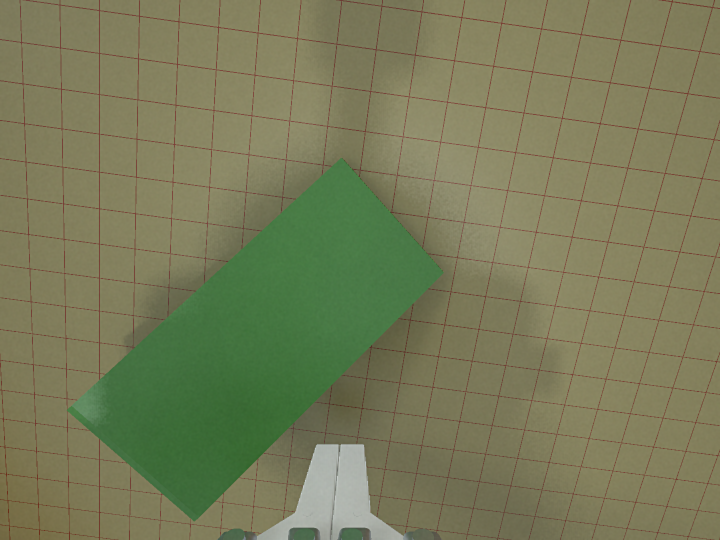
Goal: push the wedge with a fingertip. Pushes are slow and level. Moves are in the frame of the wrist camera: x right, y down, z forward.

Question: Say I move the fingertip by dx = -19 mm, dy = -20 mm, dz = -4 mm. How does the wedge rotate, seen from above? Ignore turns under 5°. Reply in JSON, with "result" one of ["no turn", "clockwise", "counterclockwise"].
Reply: {"result": "no turn"}
